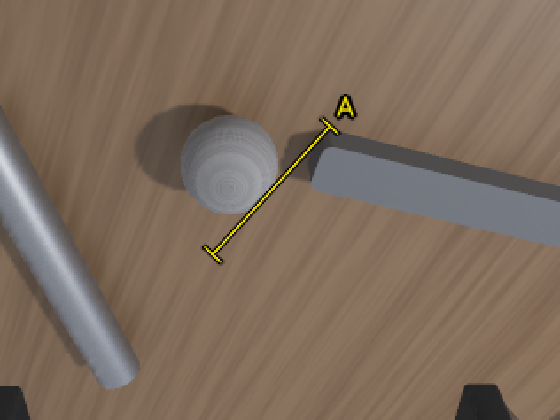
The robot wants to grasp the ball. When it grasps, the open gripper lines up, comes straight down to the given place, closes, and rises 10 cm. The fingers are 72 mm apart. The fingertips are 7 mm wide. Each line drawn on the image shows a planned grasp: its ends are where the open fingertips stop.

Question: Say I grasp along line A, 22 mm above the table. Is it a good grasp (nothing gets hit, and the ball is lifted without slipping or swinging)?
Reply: No.
